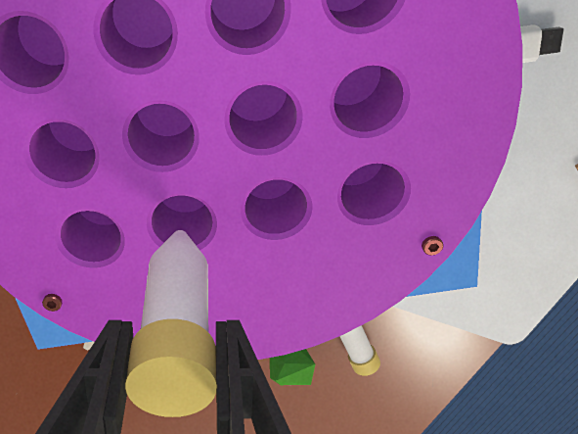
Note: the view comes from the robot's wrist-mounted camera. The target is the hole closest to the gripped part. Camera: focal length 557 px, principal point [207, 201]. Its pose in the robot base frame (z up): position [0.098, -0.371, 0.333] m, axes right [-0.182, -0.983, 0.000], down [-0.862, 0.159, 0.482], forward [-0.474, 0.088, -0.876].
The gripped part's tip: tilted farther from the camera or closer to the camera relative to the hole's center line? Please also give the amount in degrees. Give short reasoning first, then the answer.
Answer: Tip at [180, 235]
50 mm back along its center line: [172, 373]
If it were straight, that would be at [170, 362]
The difference has a component of 11.4 px farther from the camera
At about 3.43 px/mm, that's 11.4 / 3.43 = 3.3 mm
Its back end leans asin(3.3 / 50) = 4° that way, so its tip points closer to the camera
Answer: 4 degrees closer
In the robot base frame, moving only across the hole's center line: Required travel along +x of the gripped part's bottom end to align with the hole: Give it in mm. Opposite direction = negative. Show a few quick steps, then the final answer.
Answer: Move right ≈ 0.2 mm, along [-0.27, -0.96, 0.00]
Move farther from the camera ≈ 0.5 mm, along [-0.96, 0.27, 0.00]
x: 0.2 × -0.27 + 0.5 × -0.96 = -0.5 mm
Answer: -0.5
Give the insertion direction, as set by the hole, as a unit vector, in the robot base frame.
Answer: [0.00, 0.00, -1.00]
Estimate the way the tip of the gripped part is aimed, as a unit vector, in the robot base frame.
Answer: [0.07, -0.01, -1.00]
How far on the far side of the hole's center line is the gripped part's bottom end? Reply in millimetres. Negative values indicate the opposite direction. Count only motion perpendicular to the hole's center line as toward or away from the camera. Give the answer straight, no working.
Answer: -0.5
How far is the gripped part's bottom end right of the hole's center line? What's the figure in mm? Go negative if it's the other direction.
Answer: -0.2
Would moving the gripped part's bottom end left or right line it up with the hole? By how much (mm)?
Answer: 0.2 mm right
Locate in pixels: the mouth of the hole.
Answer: [181, 224]
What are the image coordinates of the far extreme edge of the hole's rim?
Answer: [179, 250]
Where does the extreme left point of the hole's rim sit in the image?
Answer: [151, 222]
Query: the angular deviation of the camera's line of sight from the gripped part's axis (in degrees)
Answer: 36
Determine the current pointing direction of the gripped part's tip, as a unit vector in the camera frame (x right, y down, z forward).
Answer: [-0.01, -0.54, 0.84]
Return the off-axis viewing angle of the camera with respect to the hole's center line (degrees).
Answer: 31
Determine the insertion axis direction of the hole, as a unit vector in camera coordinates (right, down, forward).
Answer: [0.00, -0.48, 0.88]
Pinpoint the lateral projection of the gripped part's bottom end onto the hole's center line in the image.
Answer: [180, 237]
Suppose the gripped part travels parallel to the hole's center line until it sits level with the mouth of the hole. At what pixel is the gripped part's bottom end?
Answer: [181, 223]
